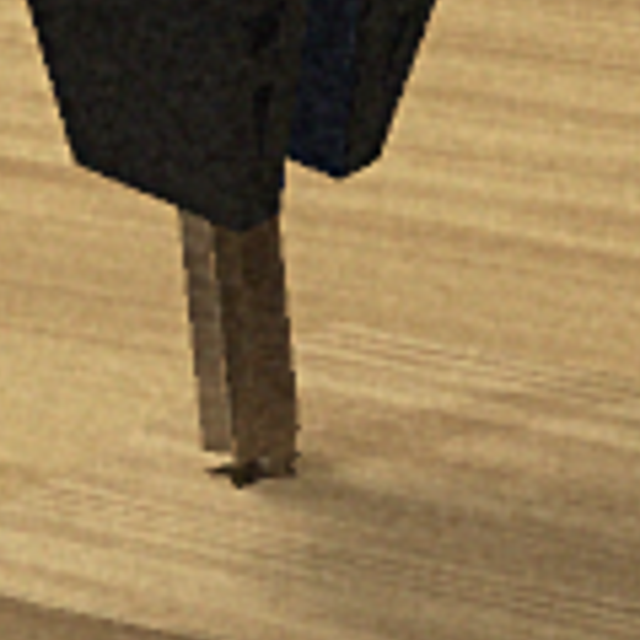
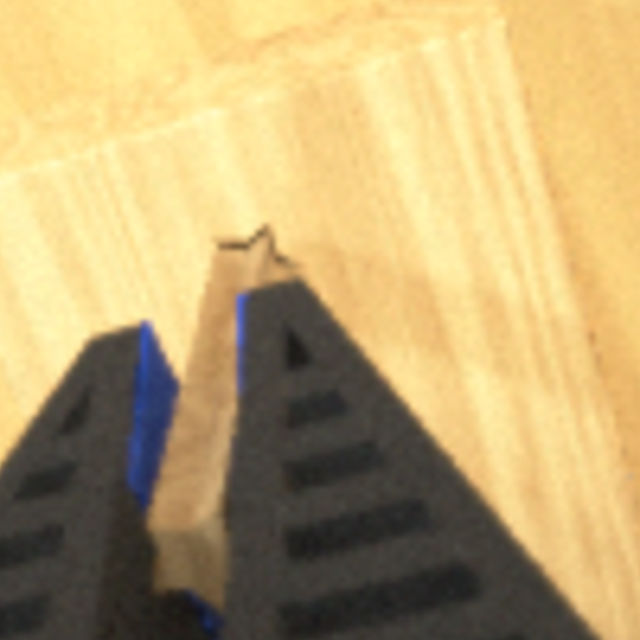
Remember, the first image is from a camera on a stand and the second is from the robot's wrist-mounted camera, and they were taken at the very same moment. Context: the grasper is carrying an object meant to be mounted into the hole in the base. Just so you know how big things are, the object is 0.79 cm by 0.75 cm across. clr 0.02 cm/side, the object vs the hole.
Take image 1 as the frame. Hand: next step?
It's lined up and straight, so push it straight in.
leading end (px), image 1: (255, 446)
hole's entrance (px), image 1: (257, 467)
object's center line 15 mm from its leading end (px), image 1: (237, 268)
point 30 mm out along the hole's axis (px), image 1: (221, 110)
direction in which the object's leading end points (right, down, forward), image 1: [0.05, 0.98, 0.21]
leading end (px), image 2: (252, 274)
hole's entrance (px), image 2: (254, 266)
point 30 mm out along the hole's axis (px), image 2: (226, 416)
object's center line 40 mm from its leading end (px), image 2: (213, 493)
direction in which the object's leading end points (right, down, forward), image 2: [0.07, -0.46, 0.88]
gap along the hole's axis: 1.8 mm
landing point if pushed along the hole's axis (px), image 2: (254, 266)
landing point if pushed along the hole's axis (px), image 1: (257, 467)
